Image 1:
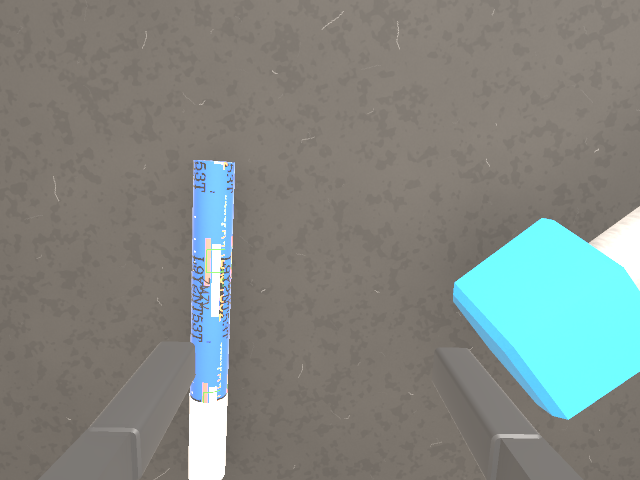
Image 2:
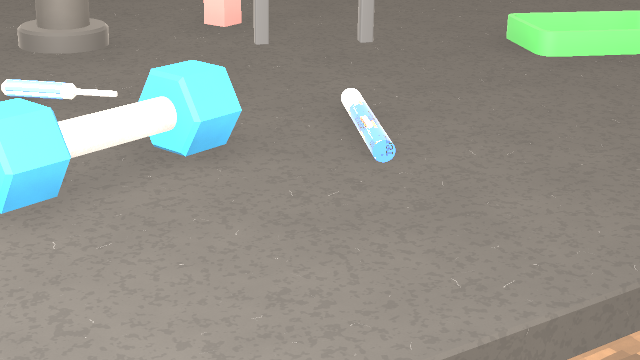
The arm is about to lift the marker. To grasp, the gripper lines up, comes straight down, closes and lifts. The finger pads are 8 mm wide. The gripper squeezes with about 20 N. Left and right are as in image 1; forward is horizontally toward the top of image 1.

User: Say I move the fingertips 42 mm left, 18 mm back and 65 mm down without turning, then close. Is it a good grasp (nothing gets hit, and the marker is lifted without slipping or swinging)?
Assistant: Yes.
